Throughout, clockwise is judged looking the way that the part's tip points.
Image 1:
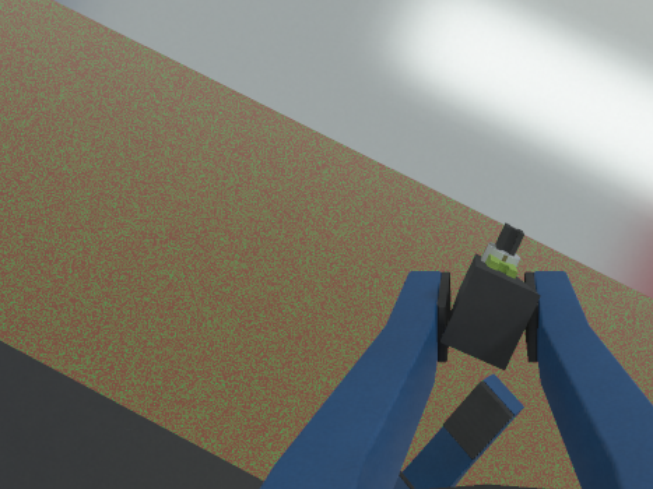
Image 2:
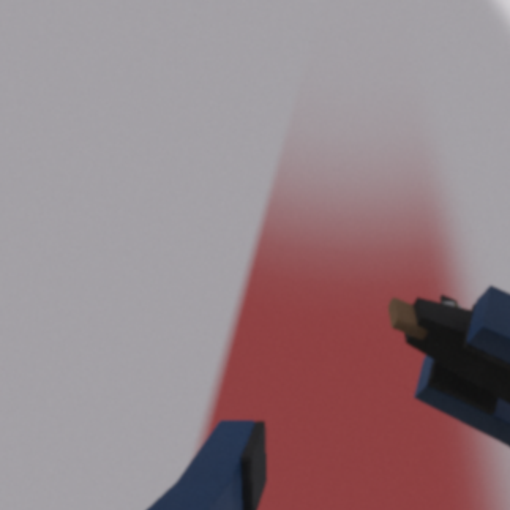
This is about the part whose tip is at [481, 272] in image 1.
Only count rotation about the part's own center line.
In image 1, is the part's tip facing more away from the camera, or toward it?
Away
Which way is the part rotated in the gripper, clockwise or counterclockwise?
Clockwise
